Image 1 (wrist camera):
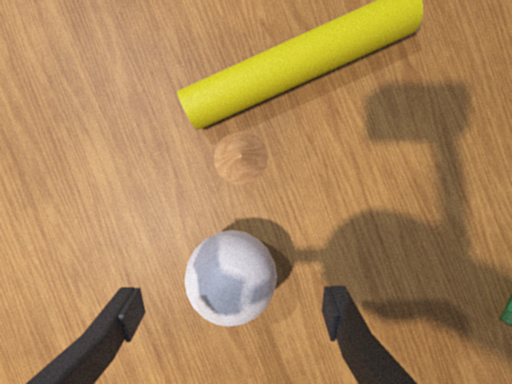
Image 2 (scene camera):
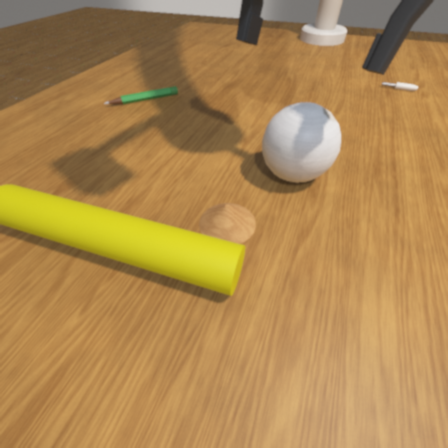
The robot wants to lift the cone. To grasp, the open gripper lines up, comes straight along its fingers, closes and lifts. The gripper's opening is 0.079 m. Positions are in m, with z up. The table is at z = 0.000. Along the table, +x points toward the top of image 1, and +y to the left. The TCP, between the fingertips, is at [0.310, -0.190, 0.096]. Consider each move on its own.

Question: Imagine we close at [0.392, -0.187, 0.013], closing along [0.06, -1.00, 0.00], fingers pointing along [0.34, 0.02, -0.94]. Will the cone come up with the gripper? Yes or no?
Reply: No

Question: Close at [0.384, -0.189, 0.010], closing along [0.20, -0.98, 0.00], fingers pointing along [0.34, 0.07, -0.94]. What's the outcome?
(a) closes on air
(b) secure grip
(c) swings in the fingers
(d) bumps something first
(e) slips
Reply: e

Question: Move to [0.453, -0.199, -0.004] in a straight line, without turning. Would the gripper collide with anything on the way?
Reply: Yes.

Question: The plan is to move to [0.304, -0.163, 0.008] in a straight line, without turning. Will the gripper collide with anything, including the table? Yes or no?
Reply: Yes

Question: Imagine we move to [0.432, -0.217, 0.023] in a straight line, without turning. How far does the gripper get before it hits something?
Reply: About 0.131 m
